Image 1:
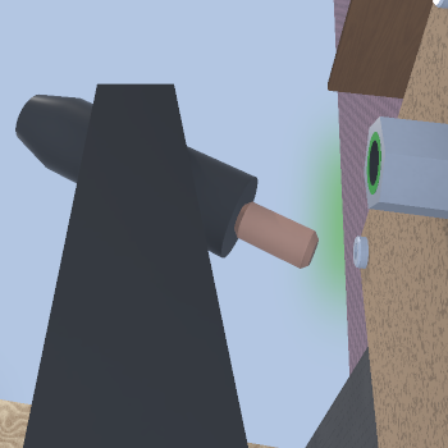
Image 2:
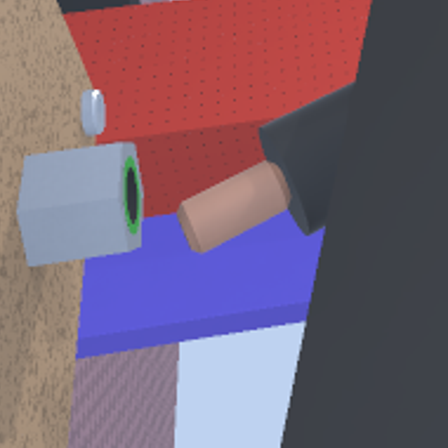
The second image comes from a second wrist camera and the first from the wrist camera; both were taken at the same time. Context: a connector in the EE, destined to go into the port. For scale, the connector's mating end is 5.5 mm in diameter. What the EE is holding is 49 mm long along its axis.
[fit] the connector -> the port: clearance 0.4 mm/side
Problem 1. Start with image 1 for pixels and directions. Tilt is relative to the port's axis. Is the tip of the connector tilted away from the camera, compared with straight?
No
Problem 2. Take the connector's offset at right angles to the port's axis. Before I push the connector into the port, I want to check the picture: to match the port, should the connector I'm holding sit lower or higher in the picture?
higher
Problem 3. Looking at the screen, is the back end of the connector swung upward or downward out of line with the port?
upward
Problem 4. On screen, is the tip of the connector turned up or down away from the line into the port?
down
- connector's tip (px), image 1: (313, 252)
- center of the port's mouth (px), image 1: (374, 162)
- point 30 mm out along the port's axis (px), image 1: (161, 137)
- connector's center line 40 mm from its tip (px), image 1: (74, 137)
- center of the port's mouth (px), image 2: (131, 195)
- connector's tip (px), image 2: (183, 232)
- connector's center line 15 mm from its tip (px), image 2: (317, 163)
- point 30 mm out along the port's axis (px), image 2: (393, 156)
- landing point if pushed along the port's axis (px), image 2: (108, 243)
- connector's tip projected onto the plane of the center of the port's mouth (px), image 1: (369, 260)
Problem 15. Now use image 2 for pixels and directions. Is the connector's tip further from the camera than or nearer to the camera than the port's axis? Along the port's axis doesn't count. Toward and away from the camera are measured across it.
nearer
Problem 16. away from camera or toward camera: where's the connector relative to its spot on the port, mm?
toward camera, 12.2 mm
